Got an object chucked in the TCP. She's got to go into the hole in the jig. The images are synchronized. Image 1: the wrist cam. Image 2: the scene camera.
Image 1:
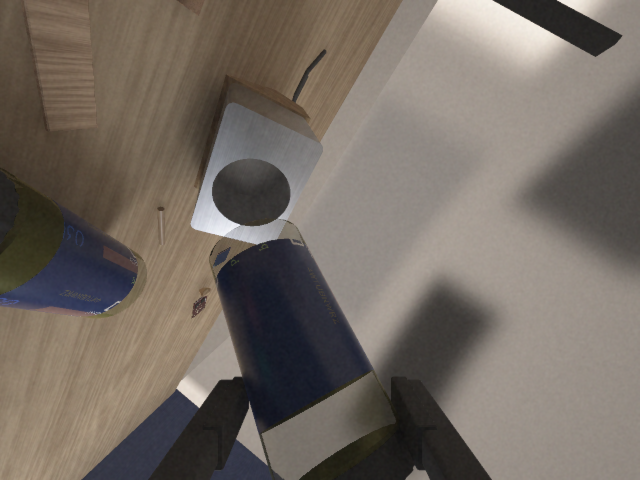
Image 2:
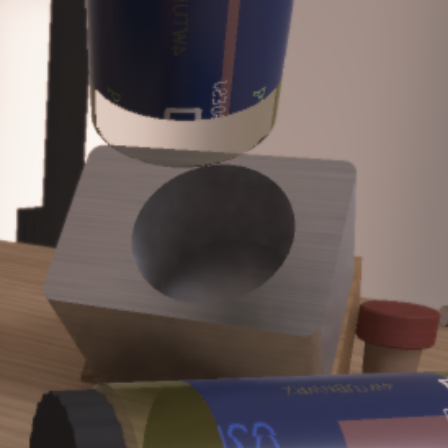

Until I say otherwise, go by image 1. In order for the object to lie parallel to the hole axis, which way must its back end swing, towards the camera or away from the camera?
Towards
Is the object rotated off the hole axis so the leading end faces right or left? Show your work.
Leading end at (256, 248)
50 mm back along its center line: (285, 317)
If it were straight, that would be at (261, 312)
The difference has a component of 24.2 px right
At about 1.92 px/mm, that's 24.2 / 1.92 = 12.6 mm
Its back end leans asin(12.6 / 50) = 15° that way, so its leading end points left
=> Left
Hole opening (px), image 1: (252, 195)
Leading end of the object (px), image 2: (182, 115)
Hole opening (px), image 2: (211, 232)
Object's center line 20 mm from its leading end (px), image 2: (185, 58)
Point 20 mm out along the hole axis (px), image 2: (203, 203)
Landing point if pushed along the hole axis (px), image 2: (210, 232)
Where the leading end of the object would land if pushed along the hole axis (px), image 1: (252, 195)
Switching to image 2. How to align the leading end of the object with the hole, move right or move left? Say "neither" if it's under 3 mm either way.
neither
